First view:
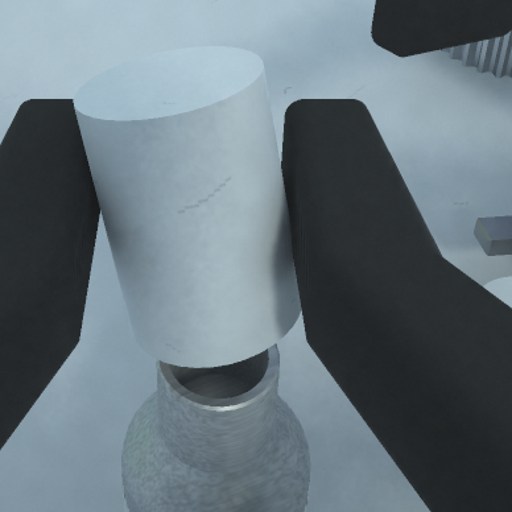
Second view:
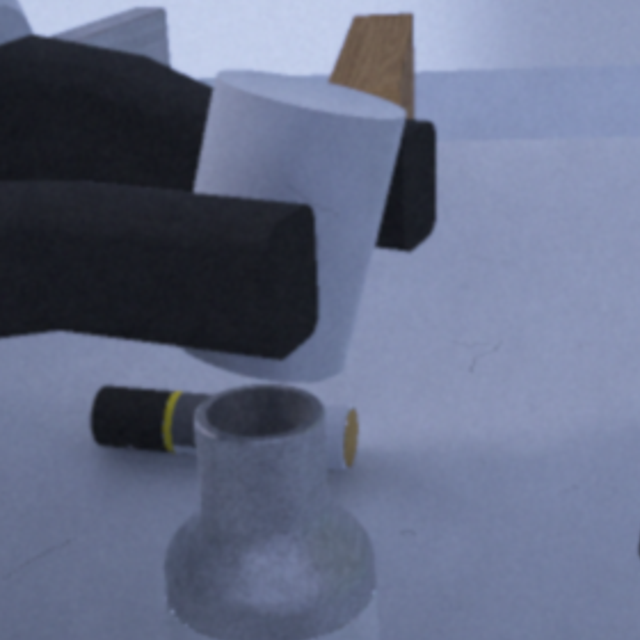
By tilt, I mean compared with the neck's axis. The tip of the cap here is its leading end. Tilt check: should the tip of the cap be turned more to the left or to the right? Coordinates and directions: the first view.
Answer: left

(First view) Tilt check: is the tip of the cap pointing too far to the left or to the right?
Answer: right

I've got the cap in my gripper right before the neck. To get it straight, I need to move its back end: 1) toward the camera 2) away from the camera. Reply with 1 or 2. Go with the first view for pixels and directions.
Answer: 1
